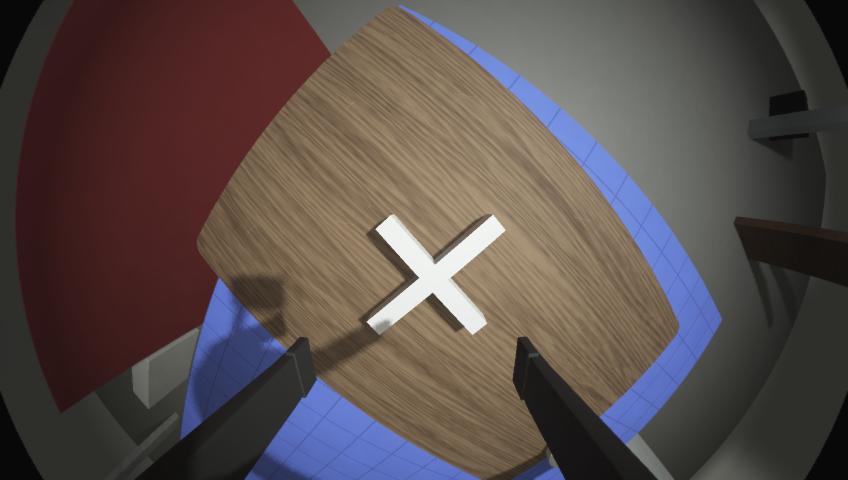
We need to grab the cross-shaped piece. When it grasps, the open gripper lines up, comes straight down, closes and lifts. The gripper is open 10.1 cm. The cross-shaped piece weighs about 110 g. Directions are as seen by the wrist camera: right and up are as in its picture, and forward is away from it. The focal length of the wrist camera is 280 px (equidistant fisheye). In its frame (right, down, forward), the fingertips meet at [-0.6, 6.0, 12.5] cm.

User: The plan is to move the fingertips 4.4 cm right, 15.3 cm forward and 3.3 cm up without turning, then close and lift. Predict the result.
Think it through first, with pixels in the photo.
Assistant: Open fingertips: [411, 267] and [510, 265]
Their height above the table: 0.1 cm
Way in: a finger hits the cross-shaped piece at [408, 260].
Answer: A finger hits the cross-shaped piece on the way in.
